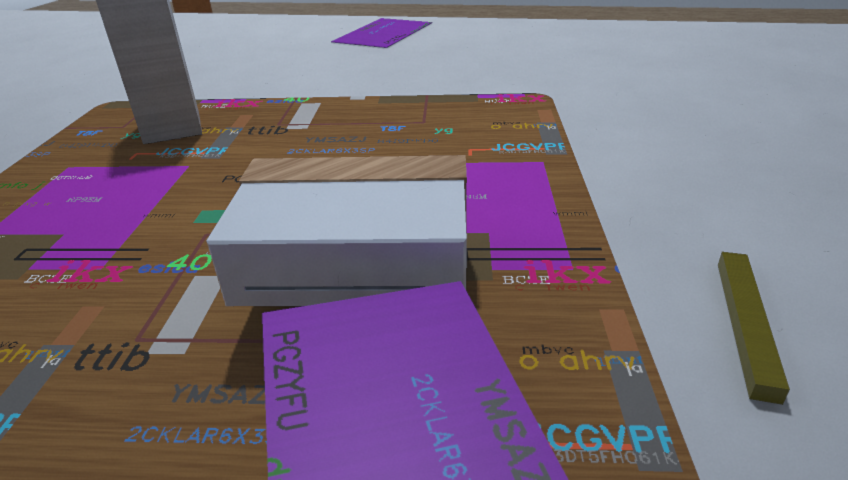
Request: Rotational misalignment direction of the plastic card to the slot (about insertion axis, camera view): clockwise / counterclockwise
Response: clockwise
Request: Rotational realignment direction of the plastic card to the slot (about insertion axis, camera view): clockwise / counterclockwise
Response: counterclockwise
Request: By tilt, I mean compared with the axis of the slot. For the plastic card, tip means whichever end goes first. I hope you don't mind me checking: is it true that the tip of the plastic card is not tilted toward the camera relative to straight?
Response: Yes
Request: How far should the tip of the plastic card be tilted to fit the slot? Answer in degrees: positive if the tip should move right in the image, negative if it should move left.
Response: +16°
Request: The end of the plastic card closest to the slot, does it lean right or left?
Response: It leans left.
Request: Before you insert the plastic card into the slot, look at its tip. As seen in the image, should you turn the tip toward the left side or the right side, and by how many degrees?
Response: The right side, 16 degrees
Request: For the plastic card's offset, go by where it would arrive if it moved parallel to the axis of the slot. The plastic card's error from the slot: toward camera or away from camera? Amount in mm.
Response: Toward camera, 11.6 mm.
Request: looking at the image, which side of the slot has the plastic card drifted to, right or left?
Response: right
